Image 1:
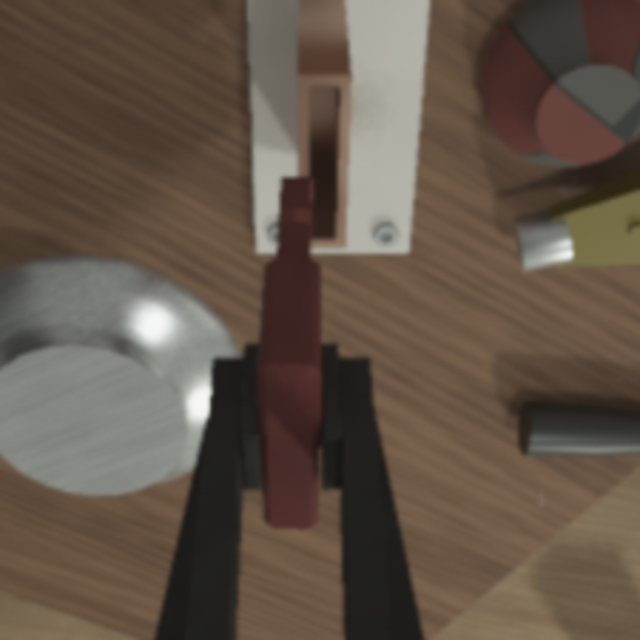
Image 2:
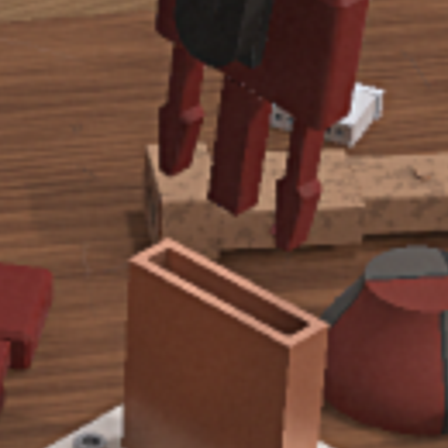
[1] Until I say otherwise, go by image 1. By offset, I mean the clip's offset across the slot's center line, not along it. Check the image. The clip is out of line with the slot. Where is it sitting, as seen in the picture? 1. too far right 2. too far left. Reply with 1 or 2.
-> 2
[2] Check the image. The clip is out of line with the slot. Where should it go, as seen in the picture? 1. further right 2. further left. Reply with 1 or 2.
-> 1
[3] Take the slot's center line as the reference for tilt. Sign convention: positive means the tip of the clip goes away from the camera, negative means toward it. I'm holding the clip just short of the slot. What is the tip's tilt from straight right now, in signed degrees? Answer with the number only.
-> -5.4
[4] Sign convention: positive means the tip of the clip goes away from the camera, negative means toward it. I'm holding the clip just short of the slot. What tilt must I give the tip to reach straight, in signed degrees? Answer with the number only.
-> 5.4
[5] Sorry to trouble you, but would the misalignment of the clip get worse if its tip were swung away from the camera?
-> No
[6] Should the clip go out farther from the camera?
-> No
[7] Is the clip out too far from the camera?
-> Yes
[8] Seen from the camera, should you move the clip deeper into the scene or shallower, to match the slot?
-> Shallower
